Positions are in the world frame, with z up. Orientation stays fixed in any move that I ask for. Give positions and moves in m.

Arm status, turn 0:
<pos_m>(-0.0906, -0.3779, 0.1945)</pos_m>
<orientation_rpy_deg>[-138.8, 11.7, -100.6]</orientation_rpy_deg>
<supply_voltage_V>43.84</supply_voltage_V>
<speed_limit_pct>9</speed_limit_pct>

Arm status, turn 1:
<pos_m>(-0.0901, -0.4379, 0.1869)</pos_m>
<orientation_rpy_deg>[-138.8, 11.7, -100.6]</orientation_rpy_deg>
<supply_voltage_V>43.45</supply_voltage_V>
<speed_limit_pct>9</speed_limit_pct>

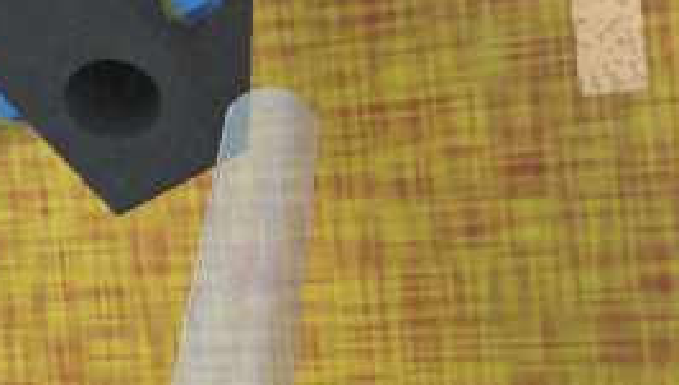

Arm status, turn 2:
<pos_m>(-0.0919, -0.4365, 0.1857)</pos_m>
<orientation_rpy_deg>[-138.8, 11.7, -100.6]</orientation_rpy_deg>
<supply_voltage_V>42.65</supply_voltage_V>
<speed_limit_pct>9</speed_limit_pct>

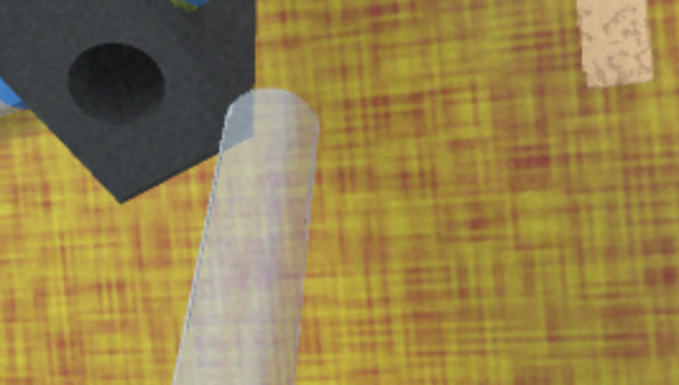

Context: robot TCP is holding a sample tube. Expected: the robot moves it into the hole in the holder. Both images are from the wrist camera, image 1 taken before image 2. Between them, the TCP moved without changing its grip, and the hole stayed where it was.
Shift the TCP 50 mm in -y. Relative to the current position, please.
(0.0000, -0.0500, 0.0000)

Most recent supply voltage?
42.65 V
